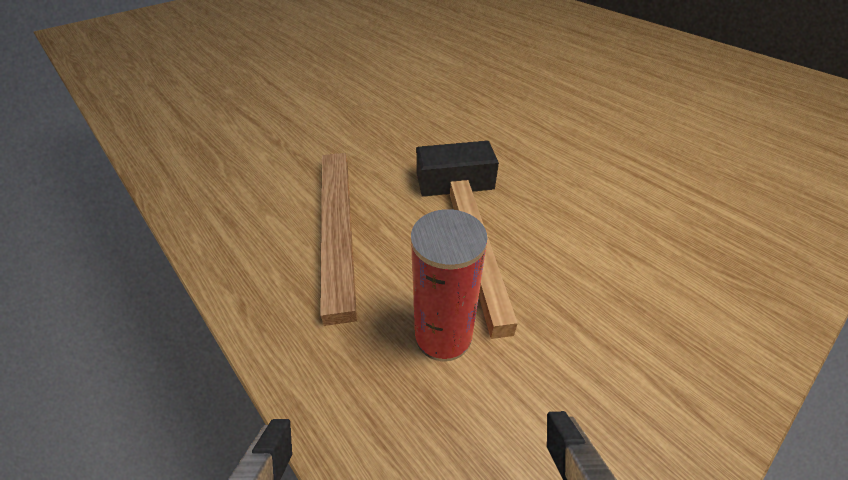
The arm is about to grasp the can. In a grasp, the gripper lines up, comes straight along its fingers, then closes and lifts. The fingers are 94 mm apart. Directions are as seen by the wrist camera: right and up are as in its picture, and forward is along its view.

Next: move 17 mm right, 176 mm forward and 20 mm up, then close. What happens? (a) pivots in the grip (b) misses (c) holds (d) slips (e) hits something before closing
c

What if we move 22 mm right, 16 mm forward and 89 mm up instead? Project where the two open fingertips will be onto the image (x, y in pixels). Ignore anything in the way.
(359, 198) and (589, 193)
